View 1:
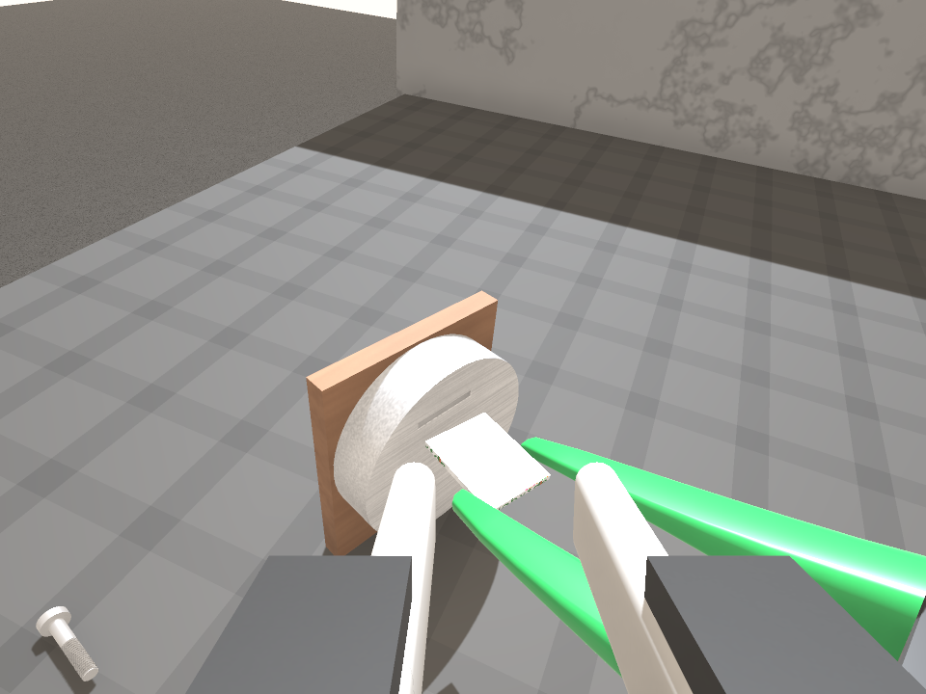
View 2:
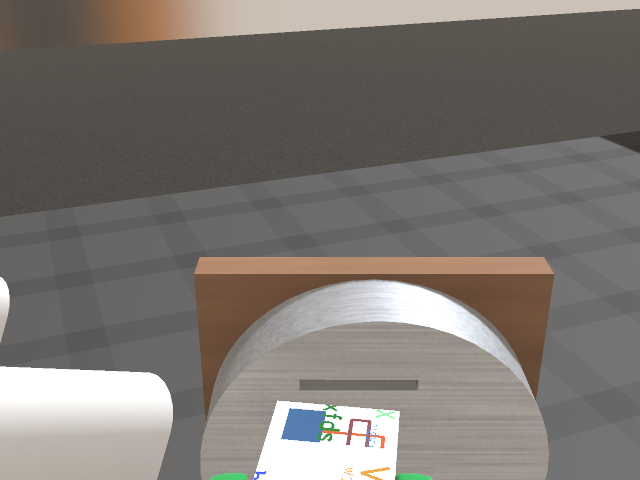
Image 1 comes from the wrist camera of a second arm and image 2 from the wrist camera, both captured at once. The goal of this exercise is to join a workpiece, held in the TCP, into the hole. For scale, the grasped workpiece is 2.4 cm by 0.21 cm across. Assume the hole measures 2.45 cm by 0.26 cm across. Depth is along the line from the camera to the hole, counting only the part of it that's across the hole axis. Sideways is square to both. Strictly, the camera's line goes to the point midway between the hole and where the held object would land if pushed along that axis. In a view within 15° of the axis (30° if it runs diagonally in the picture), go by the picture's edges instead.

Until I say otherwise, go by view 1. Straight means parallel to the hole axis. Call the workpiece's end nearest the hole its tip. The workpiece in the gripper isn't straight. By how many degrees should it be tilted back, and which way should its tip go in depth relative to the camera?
4.4°, tip toward the camera

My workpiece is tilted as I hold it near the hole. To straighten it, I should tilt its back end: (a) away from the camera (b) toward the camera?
a

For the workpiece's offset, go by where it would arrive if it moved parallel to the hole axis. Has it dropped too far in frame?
Yes

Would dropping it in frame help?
No

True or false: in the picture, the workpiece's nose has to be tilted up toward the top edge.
False

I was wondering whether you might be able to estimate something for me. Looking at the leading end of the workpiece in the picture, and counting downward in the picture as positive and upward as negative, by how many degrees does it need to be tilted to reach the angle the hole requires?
+6.4°

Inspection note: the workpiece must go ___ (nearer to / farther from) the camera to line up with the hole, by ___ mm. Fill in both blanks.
Farther from, 4 mm

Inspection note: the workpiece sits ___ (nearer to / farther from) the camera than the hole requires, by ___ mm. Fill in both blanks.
Nearer to, 4 mm
